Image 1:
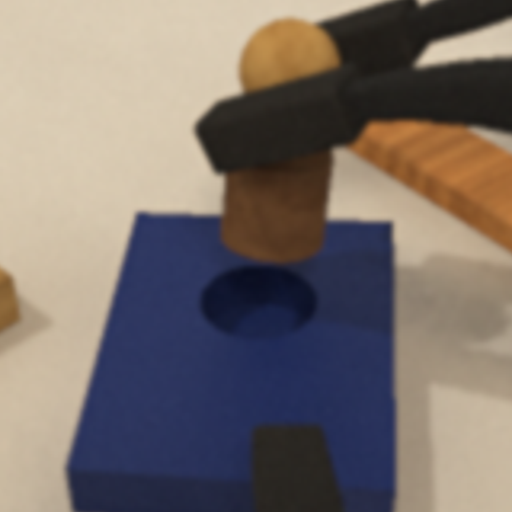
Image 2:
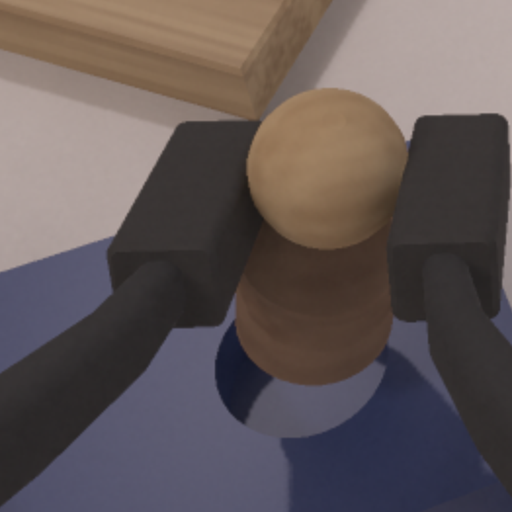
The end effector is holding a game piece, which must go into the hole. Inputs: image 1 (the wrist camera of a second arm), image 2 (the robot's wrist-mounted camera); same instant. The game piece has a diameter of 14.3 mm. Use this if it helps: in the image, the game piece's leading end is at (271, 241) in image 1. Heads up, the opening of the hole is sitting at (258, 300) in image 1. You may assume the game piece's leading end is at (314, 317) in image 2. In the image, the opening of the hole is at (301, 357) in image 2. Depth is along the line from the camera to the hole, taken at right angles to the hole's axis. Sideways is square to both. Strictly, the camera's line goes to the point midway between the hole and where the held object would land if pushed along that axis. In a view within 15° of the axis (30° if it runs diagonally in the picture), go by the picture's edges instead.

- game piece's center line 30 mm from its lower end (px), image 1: (293, 23)
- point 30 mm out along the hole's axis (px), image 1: (257, 113)
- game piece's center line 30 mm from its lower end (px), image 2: (333, 124)
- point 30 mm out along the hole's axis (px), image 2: (240, 179)
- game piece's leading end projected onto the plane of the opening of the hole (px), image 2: (329, 362)
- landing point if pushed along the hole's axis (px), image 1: (271, 291)
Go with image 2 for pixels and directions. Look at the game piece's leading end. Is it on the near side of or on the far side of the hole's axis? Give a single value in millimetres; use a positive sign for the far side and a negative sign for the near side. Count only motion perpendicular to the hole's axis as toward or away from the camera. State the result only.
-1.7
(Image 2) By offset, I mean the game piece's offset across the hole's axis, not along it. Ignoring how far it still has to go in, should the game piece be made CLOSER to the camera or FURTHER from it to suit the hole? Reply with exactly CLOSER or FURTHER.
FURTHER
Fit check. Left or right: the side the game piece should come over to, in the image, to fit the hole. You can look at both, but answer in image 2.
Left
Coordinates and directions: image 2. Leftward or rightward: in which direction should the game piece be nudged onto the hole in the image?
Leftward
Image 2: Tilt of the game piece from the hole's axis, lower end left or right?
left
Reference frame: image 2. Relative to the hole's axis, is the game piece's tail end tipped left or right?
right
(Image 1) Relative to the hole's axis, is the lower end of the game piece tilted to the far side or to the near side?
near side
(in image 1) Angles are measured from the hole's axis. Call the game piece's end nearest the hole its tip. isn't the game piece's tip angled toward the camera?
yes
